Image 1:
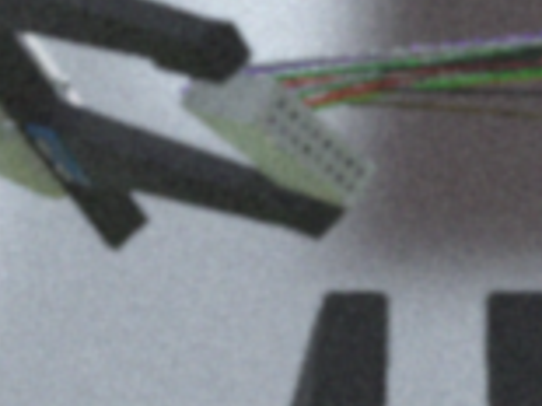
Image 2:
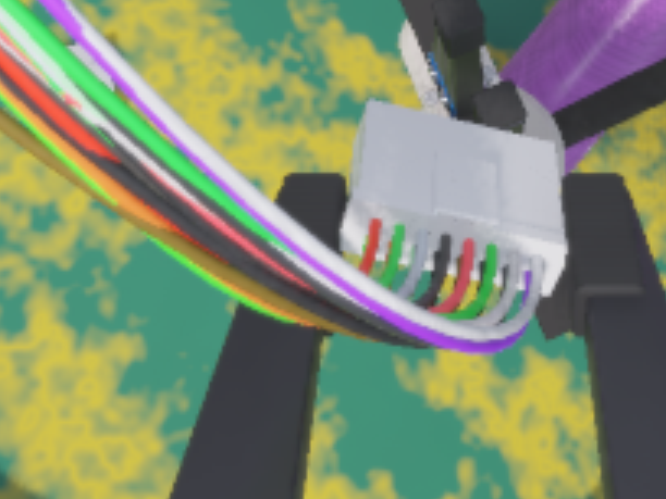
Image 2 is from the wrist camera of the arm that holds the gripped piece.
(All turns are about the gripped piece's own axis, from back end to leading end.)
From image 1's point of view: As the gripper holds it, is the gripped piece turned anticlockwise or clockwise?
Anticlockwise
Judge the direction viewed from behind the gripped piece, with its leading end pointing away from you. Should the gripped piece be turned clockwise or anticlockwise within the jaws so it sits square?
Anticlockwise
